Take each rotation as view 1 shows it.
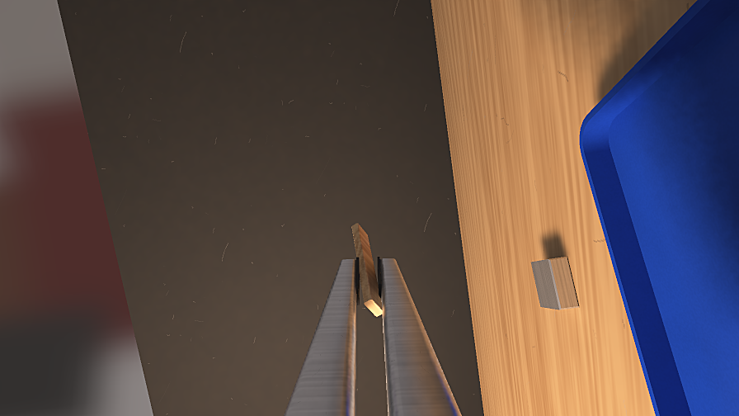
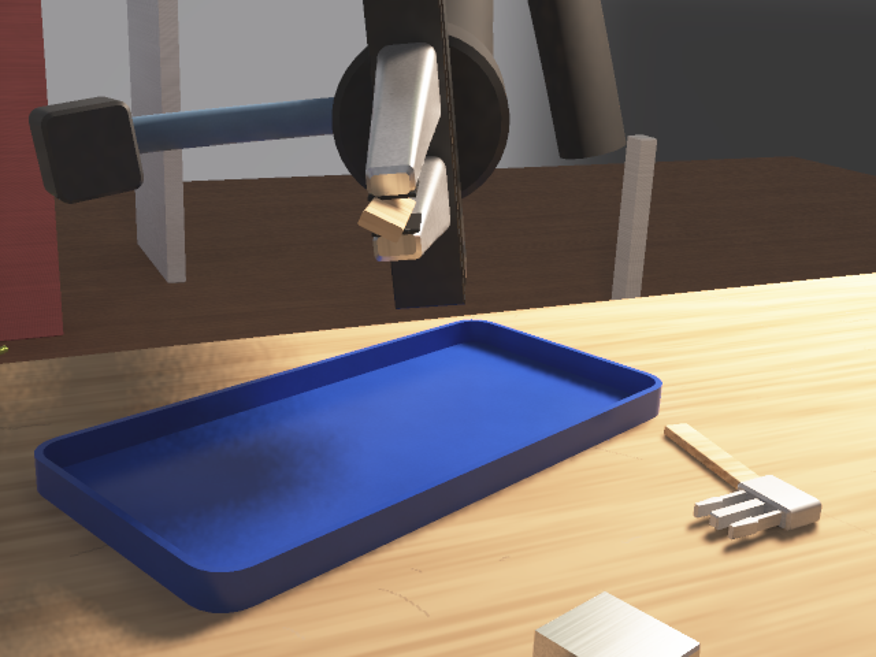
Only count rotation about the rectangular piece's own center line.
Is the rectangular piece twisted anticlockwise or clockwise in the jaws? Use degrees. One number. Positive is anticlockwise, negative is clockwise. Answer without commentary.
31
